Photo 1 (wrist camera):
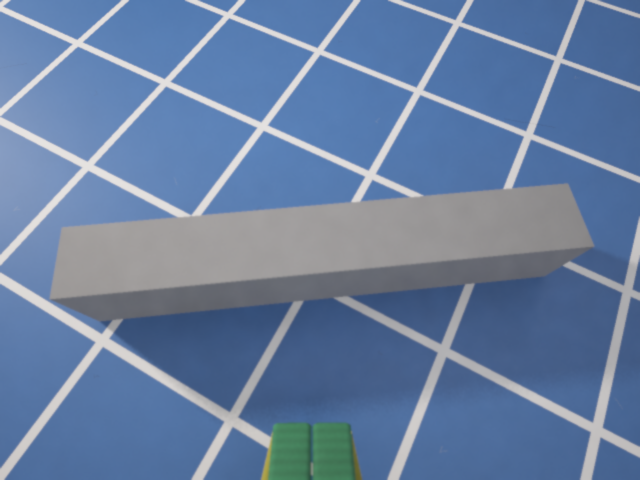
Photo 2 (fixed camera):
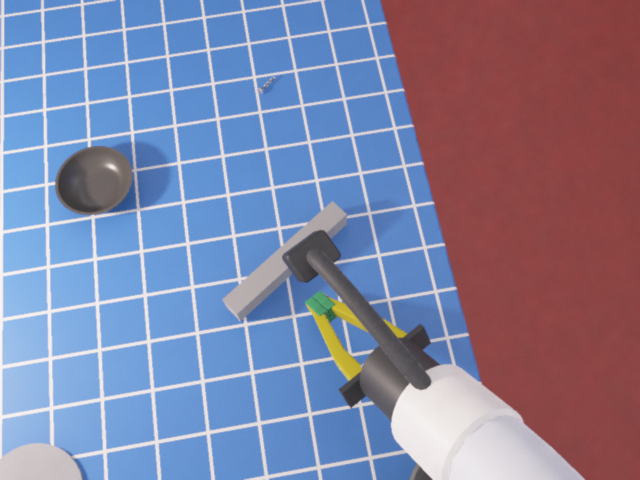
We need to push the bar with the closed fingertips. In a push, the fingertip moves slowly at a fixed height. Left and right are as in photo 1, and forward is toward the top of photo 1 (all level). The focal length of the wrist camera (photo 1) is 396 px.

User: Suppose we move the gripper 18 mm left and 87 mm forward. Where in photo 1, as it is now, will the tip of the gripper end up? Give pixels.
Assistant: (262, 153)

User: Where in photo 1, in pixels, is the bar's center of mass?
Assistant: (327, 254)

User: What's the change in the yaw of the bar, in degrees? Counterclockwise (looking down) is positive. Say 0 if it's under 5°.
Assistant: -37
